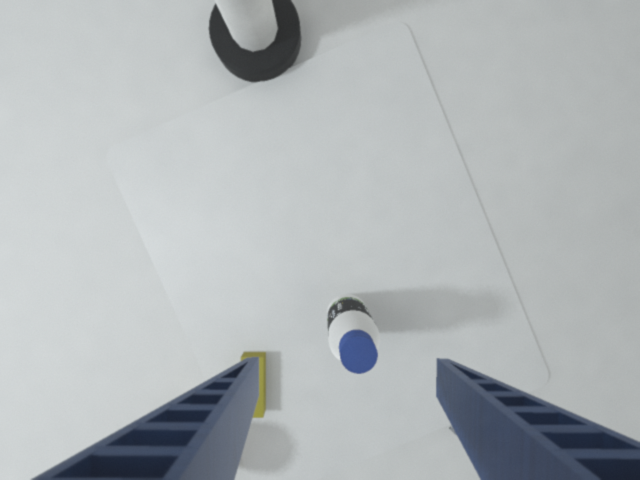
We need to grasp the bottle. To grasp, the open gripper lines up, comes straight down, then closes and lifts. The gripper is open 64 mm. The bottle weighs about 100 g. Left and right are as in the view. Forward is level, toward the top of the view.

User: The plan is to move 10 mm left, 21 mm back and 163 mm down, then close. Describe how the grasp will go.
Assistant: A finger hits the bottle on the way in.

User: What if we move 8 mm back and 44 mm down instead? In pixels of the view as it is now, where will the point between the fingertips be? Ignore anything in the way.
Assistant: (340, 354)

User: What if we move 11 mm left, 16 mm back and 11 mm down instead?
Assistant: (318, 405)

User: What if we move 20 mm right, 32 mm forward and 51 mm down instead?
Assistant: (380, 270)

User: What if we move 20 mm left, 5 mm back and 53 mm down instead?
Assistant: (300, 342)
